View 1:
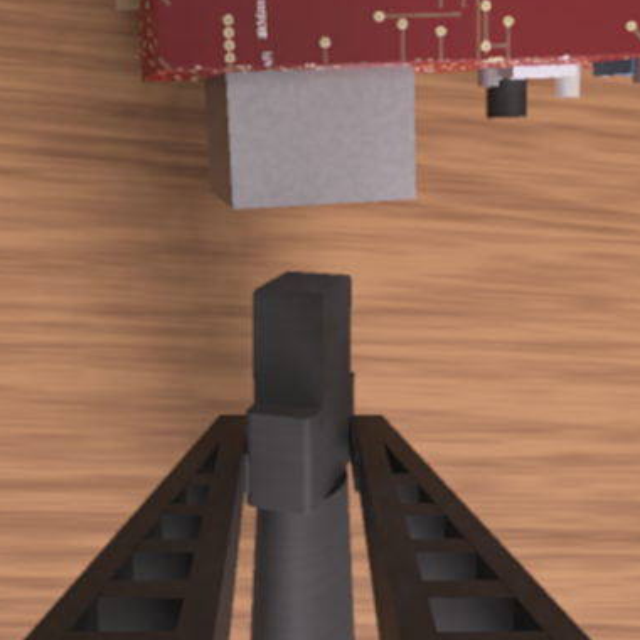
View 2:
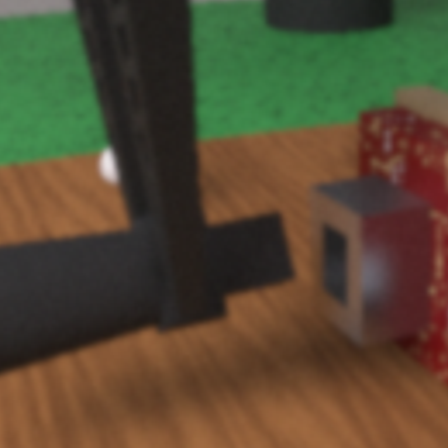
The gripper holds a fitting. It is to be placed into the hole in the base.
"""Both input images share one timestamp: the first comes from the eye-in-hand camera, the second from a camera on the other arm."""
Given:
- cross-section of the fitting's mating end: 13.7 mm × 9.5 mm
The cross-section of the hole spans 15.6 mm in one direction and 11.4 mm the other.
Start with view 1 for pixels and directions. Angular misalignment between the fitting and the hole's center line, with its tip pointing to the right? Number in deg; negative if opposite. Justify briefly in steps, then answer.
Tip at [303, 281]
30 mm back along its center line: [303, 494]
If it were straight, that would be at [311, 496]
The difference has a component of 8.2 px to the left
At about 7.26 px/mm, that's 8.2 / 7.26 = 1.1 mm
Its rear end leans asin(1.1 / 30) = 2° that way, so its tip points to the right
Answer: 2
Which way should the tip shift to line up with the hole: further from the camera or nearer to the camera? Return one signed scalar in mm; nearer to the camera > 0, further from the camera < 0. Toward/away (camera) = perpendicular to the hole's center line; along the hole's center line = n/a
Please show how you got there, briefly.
View 1: tip at [303, 281], hole at [304, 194]
View 2: tip at [281, 248], hole at [334, 264]
Let g be the gap along the axis, d the offset away from view 1's camera, and s the offset to the right in view 1
s ≈ -0.5 mm
In view 1 it looks 11.3 mm out along the axis: 1.0 g - 0.09 d = 11.3
In view 2 it looks -5.1 mm across the axis (down is positive): 0.97 d + 0.22 s = -5.1
Solving: g = 10.8 mm, d = -5.1 mm
Answer: -5.1
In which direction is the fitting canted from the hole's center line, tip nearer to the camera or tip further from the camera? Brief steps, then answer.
Tip at [303, 281]
30 mm back along its center line: [303, 494]
If it were straight, that would be at [311, 496]
The difference has a component of 2.3 px further from the camera
At about 2.72 px/mm, that's 2.3 / 2.72 = 0.8 mm
Its rear end leans asin(0.8 / 30) = 2° that way, so its tip points nearer to the camera
Answer: Nearer
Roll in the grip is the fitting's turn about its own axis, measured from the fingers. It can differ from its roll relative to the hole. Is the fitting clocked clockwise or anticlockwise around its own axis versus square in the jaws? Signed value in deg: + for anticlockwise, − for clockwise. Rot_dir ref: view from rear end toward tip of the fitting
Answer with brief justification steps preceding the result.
Across its tip, its midline runs from [271, 279] to [336, 283]
Square in the fingers, that would run from [269, 281] to [337, 281]
So it's rolled about 18° anticlockwise
Answer: 18
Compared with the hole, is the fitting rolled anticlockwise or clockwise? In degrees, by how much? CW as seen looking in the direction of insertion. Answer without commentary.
Anticlockwise, 28 deg
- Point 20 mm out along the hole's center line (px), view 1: [309, 339]
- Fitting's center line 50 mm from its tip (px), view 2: [35, 300]
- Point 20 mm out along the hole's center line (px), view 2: [243, 281]
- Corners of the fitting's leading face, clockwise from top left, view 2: [267, 220], [281, 212], [297, 276], [282, 283]
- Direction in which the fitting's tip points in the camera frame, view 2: [0.94, -0.22, 0.24]
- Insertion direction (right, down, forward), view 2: [0.94, -0.20, 0.29]
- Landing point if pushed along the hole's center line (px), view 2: [331, 238]
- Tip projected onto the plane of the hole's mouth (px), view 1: [300, 198]
